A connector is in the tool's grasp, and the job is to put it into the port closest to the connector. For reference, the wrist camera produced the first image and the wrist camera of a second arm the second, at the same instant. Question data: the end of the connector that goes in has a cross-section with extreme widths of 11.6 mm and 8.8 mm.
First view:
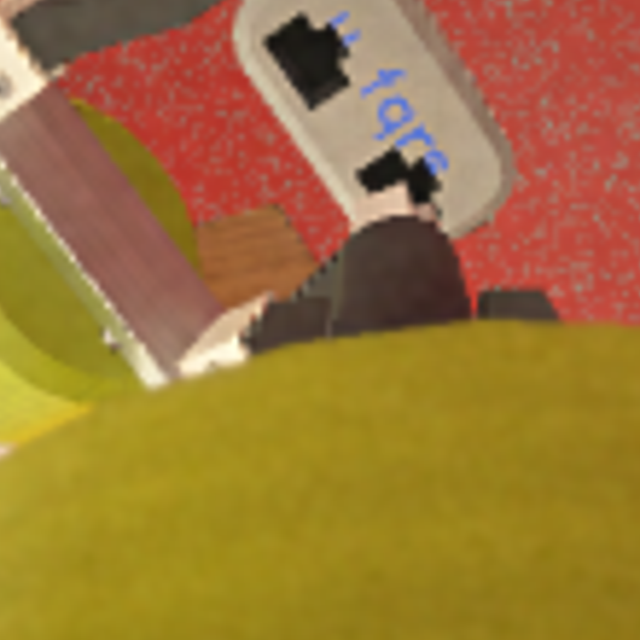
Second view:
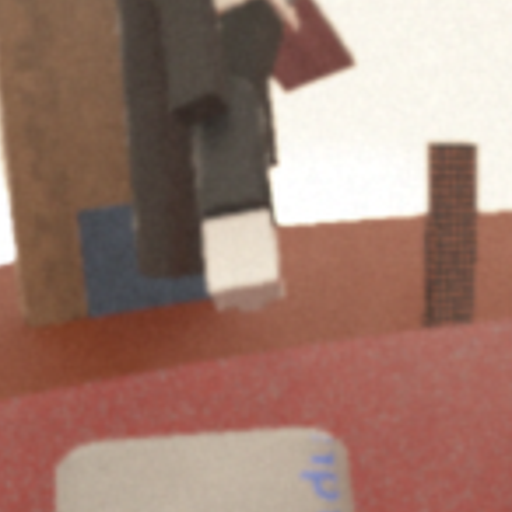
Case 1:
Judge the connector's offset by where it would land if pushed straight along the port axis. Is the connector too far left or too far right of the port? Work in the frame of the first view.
left
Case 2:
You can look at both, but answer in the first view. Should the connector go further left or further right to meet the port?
right
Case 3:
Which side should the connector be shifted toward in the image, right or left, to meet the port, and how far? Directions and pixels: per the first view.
Right, 1 mm
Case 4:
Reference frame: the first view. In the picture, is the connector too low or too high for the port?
It's too high in the picture.
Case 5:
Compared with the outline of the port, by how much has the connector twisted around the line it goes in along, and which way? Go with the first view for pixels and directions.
Clockwise, 14°.
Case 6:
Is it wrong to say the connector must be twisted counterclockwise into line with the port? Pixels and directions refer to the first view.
No
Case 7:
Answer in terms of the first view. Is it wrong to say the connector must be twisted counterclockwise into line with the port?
No
